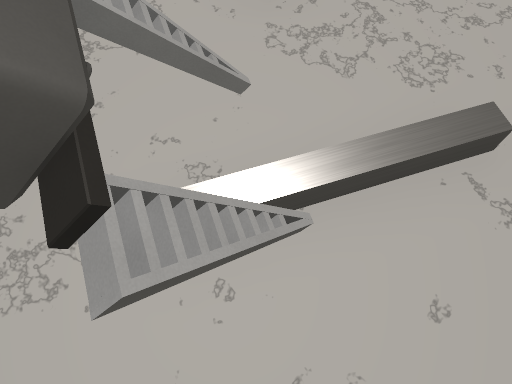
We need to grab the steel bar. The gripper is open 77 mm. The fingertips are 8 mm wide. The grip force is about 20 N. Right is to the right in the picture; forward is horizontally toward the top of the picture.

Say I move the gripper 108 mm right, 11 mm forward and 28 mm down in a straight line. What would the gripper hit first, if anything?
Nothing
